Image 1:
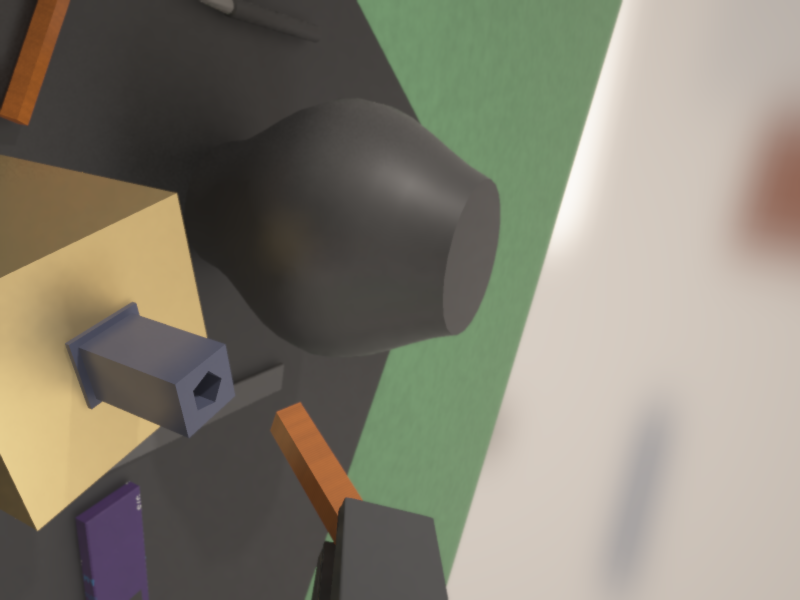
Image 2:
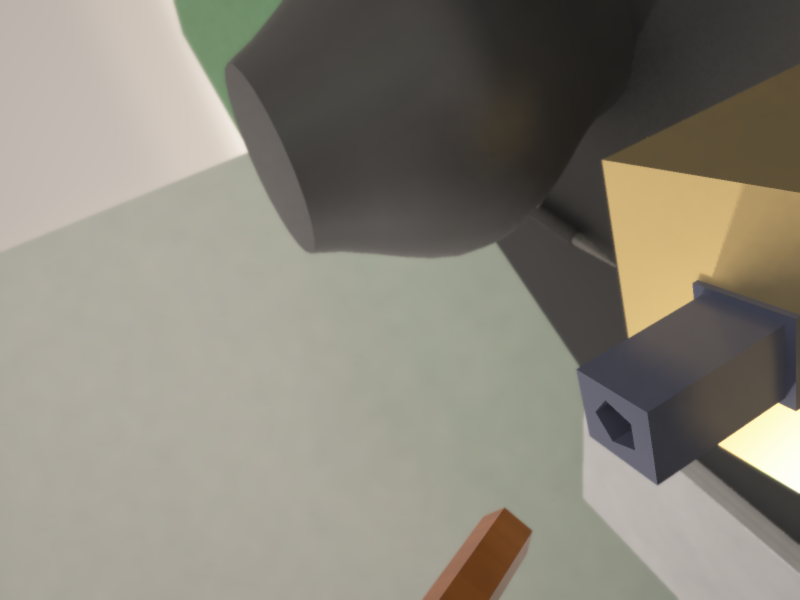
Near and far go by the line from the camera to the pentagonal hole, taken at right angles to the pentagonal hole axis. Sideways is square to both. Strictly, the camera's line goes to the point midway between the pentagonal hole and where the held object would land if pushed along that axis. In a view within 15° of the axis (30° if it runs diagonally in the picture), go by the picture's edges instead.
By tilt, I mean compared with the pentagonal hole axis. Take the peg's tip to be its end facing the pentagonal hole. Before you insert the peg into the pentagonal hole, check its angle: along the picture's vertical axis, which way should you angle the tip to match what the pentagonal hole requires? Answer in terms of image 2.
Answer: Down

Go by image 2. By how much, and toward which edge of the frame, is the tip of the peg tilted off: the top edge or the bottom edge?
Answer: 15.7° toward the top edge

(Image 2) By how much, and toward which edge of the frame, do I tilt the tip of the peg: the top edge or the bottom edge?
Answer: 15.7° toward the bottom edge

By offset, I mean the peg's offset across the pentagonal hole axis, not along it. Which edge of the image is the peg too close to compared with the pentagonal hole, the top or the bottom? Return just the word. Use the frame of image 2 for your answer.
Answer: bottom

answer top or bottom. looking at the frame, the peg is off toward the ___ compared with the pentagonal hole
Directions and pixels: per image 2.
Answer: bottom

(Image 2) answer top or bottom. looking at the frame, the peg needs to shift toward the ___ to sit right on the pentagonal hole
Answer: top

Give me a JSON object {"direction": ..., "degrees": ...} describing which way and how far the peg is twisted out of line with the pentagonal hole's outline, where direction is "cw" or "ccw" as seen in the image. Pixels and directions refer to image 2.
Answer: {"direction": "cw", "degrees": 15.0}

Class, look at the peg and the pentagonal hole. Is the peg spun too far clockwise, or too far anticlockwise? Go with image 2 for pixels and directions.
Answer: clockwise

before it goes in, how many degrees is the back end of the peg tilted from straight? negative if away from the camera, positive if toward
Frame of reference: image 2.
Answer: +28.0°

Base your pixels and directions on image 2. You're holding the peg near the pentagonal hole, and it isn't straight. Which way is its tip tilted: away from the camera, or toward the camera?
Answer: away

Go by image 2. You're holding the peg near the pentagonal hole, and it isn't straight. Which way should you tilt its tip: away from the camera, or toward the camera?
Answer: toward
